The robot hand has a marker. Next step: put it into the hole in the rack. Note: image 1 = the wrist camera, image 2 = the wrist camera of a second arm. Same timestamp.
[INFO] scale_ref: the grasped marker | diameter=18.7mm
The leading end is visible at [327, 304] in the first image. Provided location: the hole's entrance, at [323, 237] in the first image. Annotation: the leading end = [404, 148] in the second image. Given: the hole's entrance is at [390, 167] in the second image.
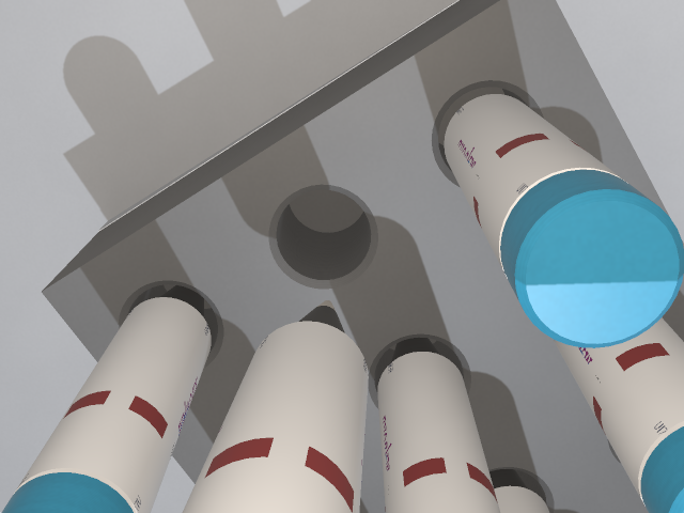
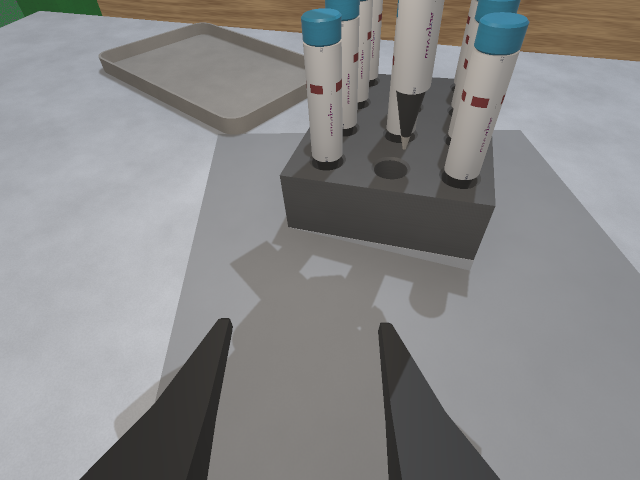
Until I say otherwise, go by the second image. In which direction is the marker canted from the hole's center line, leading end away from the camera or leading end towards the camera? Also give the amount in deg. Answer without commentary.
away, 6°

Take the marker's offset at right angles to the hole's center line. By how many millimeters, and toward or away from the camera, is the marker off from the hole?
10 mm away from the camera.

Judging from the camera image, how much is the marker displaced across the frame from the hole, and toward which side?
6 mm toward the right

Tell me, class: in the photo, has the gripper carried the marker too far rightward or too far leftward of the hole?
It has carried it too far rightward.

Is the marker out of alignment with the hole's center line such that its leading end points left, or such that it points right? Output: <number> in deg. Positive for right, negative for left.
1
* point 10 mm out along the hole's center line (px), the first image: [322, 253]
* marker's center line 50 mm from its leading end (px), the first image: [302, 404]
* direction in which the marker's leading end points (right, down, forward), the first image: [0.06, -0.23, 0.97]
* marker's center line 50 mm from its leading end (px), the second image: [414, 64]
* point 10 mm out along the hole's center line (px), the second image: [392, 152]
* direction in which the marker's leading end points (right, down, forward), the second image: [0.09, 0.61, 0.79]
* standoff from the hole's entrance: 7 mm
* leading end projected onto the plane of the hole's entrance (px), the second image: [402, 158]
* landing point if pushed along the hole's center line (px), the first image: [328, 291]

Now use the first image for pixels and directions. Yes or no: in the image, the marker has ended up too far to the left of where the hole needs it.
No
